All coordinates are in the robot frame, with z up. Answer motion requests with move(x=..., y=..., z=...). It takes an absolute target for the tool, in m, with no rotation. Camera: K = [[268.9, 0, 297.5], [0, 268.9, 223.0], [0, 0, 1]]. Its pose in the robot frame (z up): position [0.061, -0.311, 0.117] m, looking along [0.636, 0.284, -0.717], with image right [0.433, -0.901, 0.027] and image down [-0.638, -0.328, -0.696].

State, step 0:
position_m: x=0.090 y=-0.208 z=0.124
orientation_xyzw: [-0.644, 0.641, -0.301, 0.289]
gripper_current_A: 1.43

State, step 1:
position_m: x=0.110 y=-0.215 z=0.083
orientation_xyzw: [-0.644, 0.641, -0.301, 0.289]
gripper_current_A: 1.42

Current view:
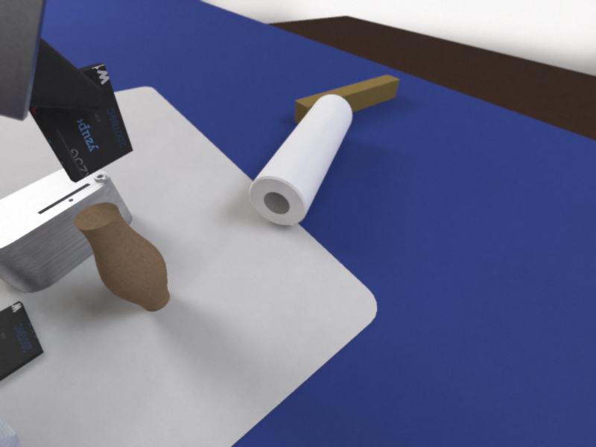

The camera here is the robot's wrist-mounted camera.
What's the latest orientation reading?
[-0.644, 0.641, -0.301, 0.289]
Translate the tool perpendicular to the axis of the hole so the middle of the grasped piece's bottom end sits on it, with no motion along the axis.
move(x=0.105, y=-0.174, z=0.083)
